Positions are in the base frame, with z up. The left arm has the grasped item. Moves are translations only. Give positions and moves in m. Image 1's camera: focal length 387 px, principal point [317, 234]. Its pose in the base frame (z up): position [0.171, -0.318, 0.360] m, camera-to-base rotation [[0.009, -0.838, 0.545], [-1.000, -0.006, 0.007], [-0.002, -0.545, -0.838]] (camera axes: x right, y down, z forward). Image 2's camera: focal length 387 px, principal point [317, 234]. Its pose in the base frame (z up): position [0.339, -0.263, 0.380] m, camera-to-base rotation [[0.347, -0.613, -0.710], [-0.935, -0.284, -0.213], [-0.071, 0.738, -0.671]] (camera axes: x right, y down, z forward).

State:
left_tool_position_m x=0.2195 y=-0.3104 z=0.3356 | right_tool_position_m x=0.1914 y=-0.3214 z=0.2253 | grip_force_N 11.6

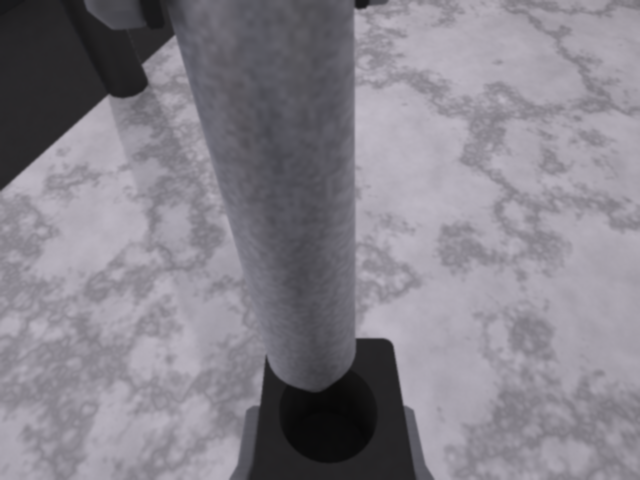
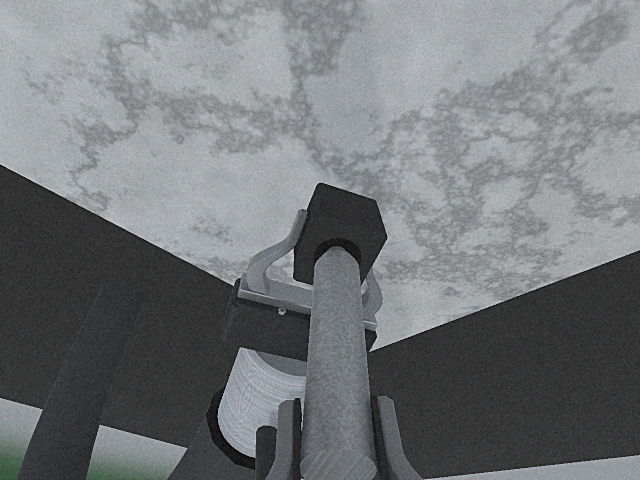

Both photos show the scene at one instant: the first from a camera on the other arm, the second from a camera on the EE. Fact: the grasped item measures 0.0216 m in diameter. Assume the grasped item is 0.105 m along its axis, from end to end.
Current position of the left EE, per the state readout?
x=0.2195 y=-0.3104 z=0.3356

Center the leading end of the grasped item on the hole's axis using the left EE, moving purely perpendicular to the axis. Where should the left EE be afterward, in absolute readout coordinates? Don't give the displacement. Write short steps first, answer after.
Now at x=0.2195 y=-0.3104 z=0.3356
Move by x=-0.0063 y=-0.0035 z=0.0017
x: 0.2195 - 0.0063 = 0.2132
y: -0.3104 - 0.0035 = -0.3139
z: 0.3356 + 0.0017 = 0.3373
Answer: x=0.2132 y=-0.3139 z=0.3373
